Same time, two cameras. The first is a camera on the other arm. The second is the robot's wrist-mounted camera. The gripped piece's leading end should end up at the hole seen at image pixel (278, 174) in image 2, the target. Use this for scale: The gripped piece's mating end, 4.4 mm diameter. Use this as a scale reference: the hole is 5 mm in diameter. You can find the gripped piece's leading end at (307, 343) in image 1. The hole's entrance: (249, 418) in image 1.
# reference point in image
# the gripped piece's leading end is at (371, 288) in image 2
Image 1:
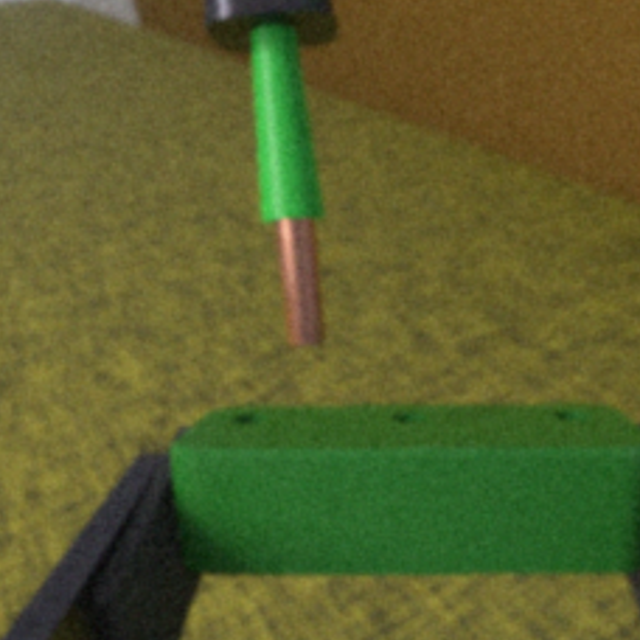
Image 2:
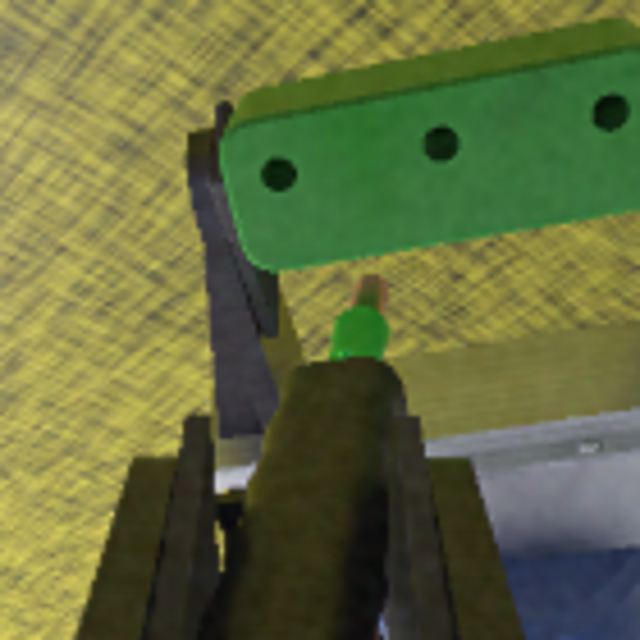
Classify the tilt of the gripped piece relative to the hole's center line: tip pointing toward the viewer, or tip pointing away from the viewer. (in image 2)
Away
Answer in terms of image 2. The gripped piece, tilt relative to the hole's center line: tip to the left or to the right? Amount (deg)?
Right, 5°
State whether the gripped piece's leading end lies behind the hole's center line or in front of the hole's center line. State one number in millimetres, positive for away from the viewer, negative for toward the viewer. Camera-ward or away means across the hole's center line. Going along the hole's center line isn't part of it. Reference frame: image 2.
+9
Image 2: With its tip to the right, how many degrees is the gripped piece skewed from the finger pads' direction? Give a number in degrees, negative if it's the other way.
+8
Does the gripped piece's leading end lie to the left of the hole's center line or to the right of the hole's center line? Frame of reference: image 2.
Right
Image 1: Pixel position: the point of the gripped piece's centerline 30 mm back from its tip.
(276, 57)
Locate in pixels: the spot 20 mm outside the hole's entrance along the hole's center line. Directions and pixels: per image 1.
(238, 270)
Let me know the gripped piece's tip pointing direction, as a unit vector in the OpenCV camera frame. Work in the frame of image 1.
[0.08, 0.97, 0.22]
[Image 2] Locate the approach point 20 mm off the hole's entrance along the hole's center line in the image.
(264, 230)
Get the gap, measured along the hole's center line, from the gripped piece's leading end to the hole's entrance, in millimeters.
12 mm
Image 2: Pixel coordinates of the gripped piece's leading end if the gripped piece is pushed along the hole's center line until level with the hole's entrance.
(372, 250)
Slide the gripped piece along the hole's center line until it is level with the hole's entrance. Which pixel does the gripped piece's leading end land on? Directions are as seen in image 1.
(312, 447)
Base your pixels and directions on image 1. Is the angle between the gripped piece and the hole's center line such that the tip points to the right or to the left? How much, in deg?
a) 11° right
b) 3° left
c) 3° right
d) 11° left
c
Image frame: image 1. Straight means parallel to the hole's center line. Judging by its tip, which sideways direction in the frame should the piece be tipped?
Left
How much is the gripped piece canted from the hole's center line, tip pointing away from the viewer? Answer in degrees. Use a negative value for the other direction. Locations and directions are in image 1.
-4
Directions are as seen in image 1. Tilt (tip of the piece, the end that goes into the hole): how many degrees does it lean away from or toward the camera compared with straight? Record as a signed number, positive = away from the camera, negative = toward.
-4°
